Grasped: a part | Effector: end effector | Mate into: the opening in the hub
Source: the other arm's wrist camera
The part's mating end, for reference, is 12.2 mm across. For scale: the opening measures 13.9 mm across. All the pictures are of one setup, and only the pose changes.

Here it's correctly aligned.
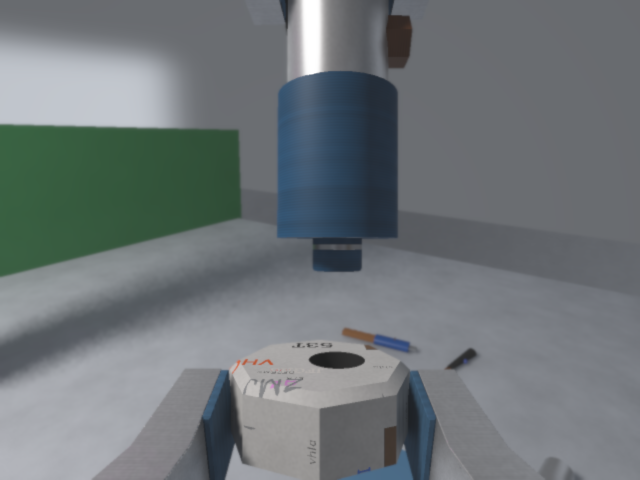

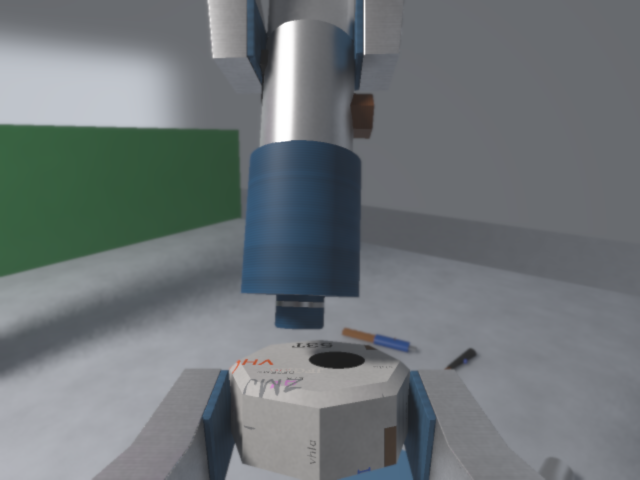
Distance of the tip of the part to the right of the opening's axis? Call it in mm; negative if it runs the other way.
-9.3
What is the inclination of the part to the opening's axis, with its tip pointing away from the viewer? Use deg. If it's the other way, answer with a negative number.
-9

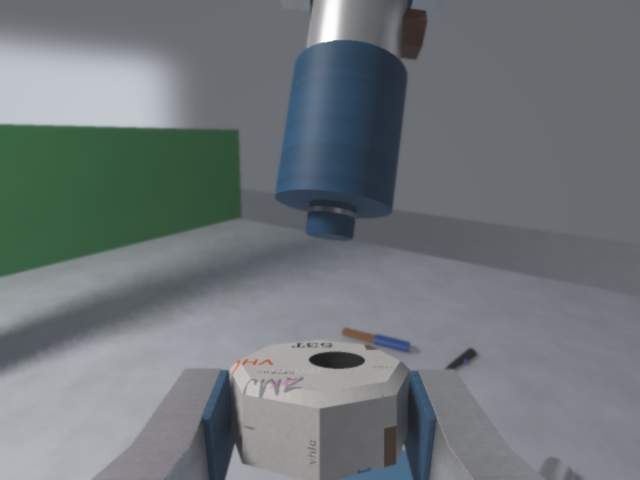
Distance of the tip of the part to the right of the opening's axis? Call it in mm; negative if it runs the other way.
-2.0
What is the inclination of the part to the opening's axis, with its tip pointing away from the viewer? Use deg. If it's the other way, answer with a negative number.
-6

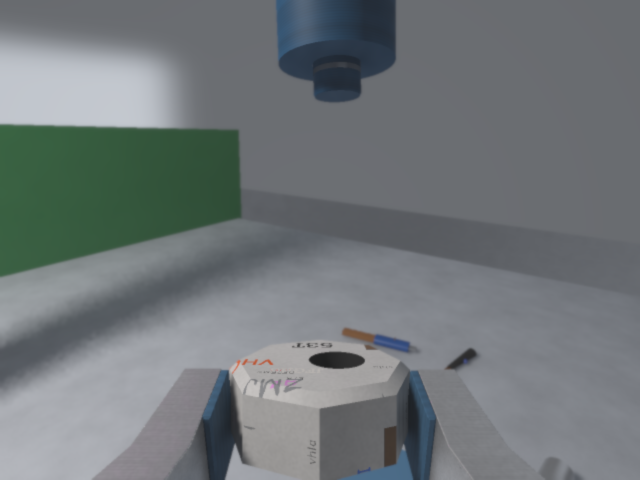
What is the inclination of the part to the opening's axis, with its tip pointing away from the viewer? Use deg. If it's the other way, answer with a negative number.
7

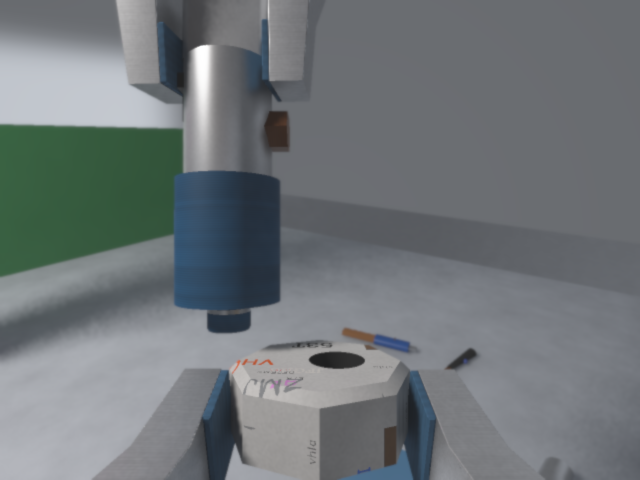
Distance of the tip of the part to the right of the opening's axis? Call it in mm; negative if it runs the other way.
-28.3
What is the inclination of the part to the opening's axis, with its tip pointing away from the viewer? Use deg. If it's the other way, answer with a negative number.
0

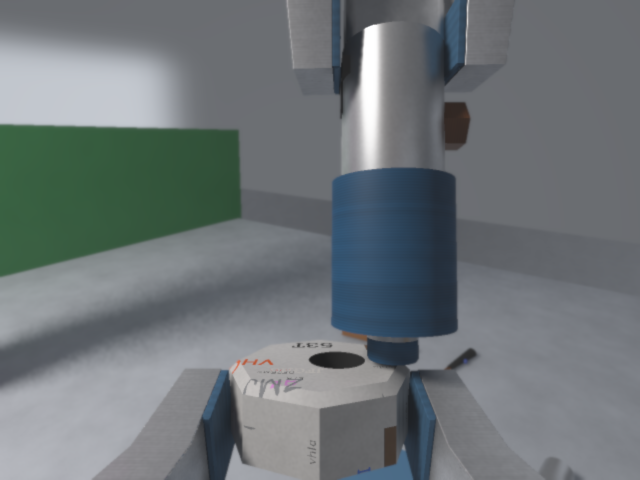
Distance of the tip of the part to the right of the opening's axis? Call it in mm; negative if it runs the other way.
13.4
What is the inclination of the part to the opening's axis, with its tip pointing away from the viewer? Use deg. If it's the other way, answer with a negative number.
-2

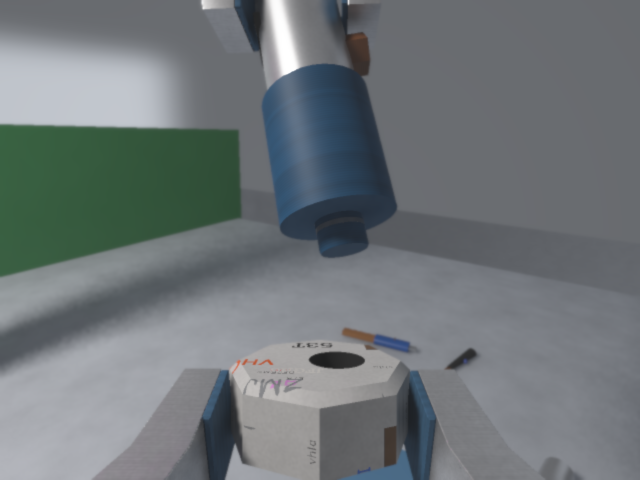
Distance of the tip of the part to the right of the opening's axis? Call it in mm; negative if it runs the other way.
1.9
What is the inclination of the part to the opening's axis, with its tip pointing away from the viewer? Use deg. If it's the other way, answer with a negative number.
-16

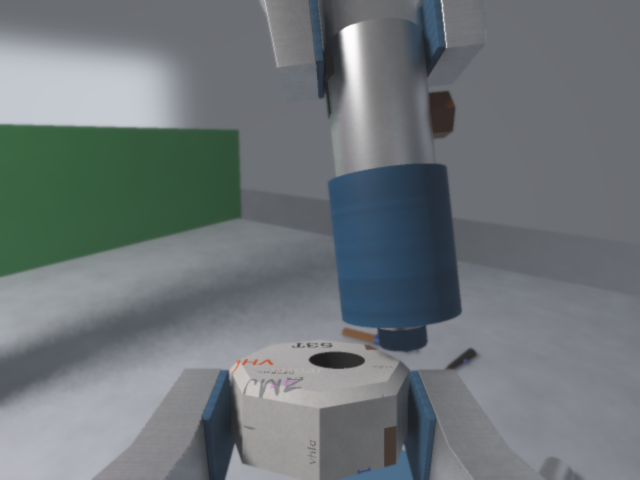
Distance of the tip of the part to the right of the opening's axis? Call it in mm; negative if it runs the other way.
16.4
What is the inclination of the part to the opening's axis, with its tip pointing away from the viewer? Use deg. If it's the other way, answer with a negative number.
2
